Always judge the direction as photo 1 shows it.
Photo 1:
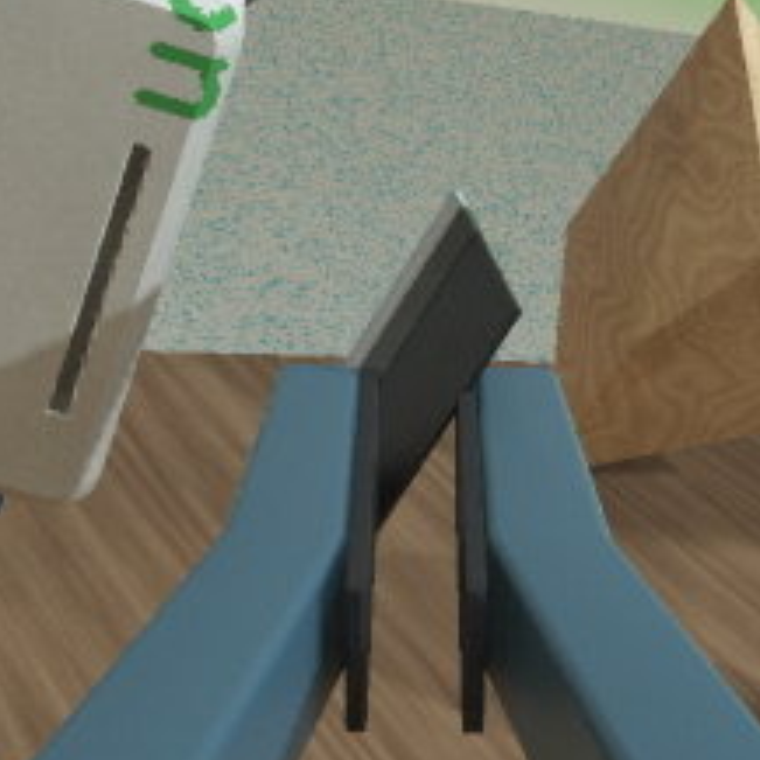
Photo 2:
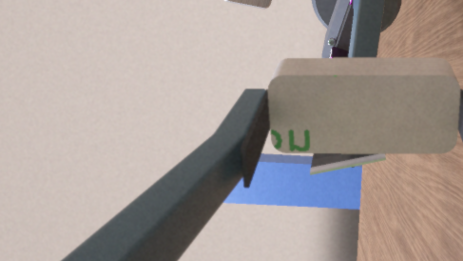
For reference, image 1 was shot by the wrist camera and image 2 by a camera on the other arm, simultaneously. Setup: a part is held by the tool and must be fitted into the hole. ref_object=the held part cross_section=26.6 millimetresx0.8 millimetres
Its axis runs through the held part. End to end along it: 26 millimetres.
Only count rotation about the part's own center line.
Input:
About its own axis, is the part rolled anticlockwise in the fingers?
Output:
no
